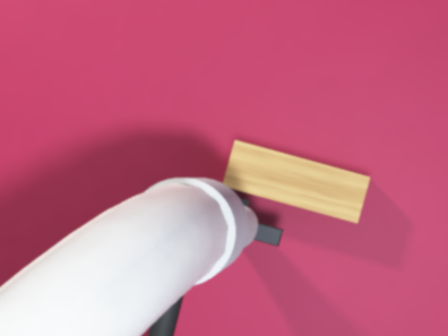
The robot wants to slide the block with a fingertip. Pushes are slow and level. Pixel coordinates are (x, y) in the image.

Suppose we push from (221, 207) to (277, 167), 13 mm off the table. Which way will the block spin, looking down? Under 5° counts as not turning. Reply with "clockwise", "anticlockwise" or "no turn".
clockwise
